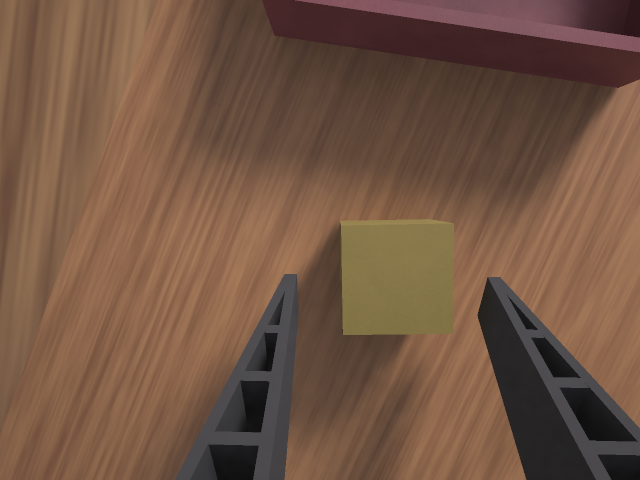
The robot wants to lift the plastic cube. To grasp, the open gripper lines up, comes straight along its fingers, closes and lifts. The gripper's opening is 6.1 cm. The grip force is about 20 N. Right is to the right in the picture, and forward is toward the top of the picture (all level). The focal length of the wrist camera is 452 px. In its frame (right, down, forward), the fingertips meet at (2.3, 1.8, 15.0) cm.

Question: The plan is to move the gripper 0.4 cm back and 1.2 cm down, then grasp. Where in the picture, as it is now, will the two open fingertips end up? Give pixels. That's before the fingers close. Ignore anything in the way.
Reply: (301, 297) and (472, 300)

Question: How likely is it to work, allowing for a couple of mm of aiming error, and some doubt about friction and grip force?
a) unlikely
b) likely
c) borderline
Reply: b

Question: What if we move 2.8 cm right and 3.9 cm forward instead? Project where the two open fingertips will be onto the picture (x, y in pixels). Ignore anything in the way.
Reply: (381, 176) and (572, 178)

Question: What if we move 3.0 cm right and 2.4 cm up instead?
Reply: (400, 312) and (623, 315)
